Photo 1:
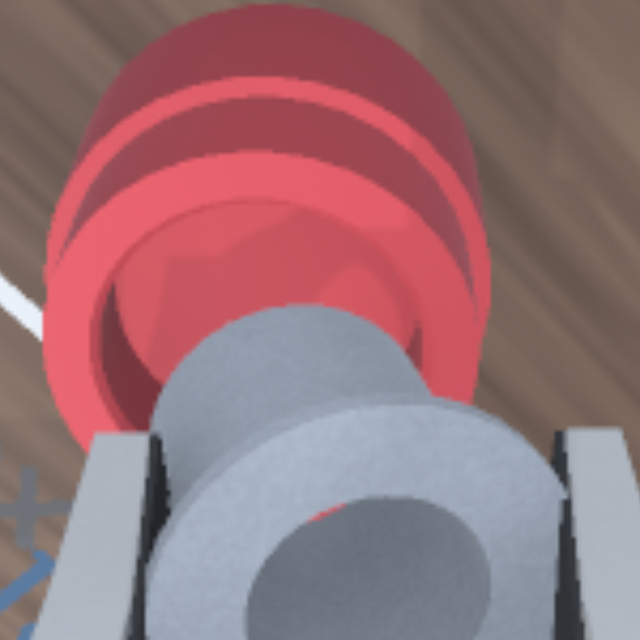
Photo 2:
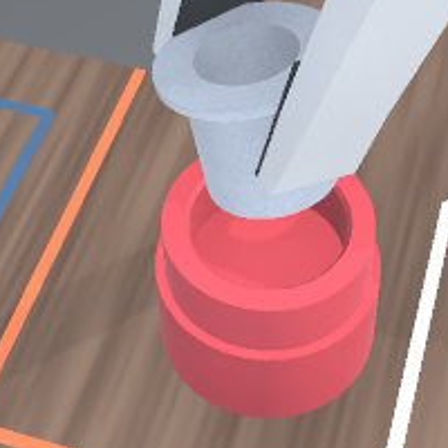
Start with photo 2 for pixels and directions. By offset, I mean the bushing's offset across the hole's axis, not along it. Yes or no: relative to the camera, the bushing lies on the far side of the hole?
Yes
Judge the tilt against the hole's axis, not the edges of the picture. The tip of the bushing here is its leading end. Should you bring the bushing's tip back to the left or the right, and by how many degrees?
The left, 11°
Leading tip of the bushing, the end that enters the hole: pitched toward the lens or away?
Toward the lens
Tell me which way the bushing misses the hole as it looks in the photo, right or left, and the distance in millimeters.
Right, 0.9 millimeters
